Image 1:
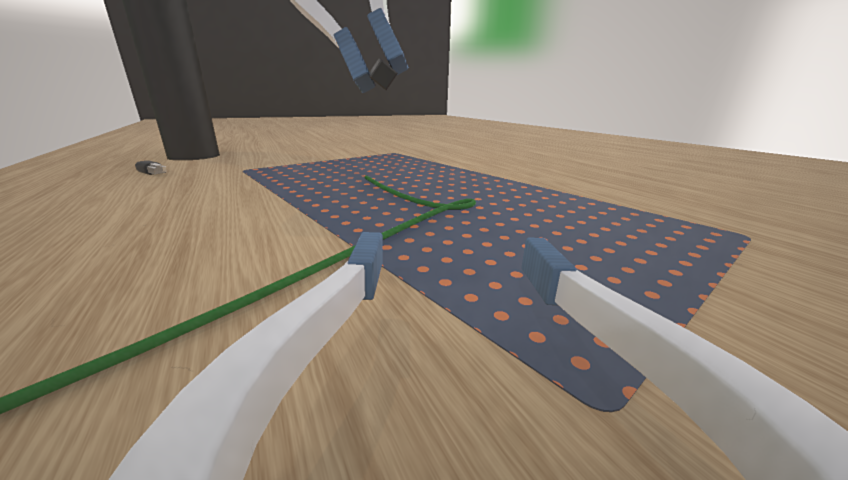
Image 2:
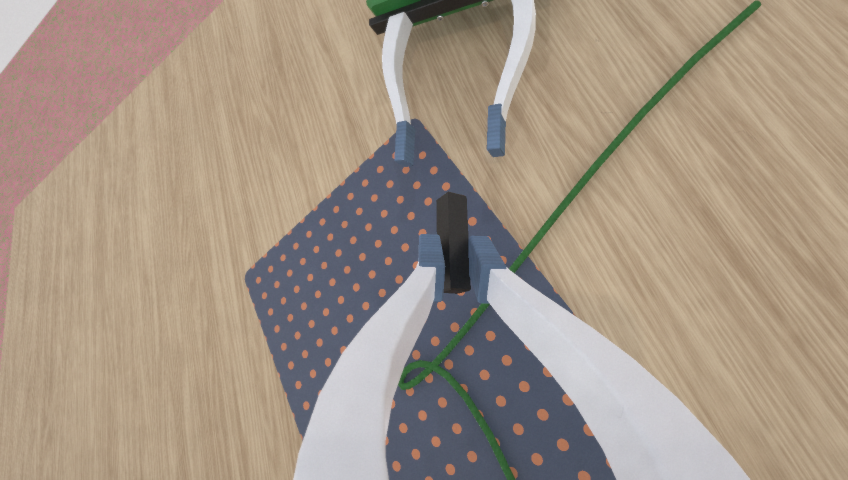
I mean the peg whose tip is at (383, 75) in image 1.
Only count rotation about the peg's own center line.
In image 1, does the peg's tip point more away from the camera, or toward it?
toward

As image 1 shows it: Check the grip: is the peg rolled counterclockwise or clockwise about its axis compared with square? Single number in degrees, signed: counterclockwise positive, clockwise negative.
26

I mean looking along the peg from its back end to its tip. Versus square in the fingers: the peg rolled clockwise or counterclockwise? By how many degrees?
clockwise, 26°

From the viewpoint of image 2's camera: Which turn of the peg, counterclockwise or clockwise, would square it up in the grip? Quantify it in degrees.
counterclockwise, 26°

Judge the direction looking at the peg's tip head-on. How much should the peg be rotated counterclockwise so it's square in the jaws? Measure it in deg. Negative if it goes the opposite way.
-26
